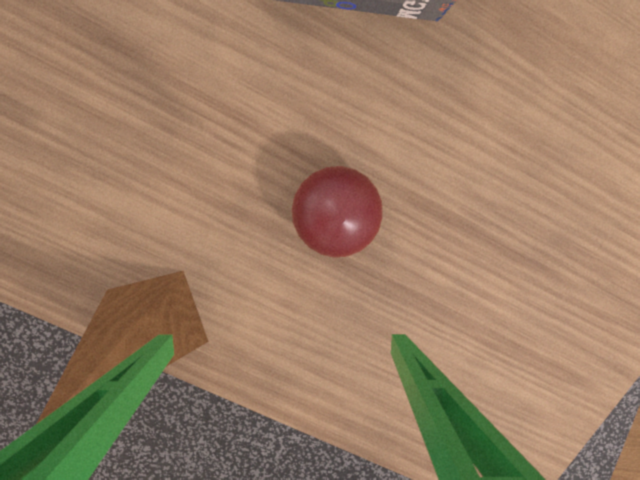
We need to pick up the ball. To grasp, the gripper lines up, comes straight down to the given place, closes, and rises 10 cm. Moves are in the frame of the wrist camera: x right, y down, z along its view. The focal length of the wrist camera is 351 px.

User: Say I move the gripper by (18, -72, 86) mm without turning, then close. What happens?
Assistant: A finger catches its edge, and pushes it aside.
